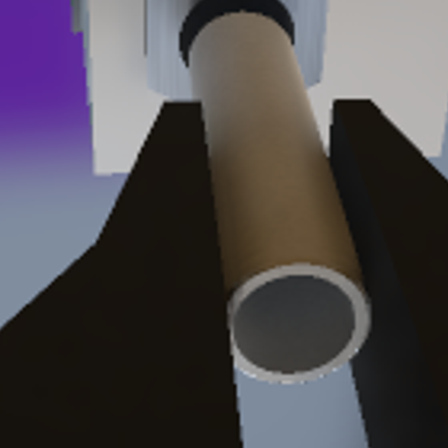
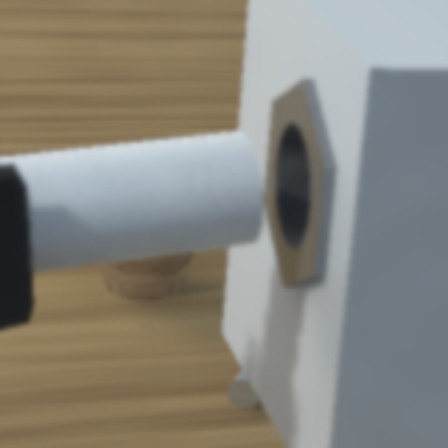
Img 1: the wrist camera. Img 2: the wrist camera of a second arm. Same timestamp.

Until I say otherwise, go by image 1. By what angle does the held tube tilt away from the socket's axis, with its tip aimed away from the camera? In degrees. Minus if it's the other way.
6
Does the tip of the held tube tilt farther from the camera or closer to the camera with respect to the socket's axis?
farther
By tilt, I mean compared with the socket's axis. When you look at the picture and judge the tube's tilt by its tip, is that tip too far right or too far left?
The tip is too far right.
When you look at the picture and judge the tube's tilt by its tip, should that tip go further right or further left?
The tip should go further left.
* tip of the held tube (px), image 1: [241, 61]
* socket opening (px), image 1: [237, 39]
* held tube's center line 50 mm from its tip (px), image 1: [290, 305]
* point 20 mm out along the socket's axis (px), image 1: [264, 123]
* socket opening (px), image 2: [292, 186]
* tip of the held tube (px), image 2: [245, 187]
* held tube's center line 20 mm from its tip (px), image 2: [73, 208]
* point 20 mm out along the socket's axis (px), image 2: [121, 188]
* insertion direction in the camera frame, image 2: [0.92, -0.03, 0.39]
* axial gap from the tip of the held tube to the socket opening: 5.7 mm
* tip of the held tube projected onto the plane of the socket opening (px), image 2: [293, 187]
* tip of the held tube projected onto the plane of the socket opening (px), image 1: [234, 39]
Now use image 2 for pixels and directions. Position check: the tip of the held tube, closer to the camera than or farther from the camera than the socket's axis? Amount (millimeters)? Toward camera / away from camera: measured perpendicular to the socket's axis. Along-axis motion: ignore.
closer, 0.4 mm
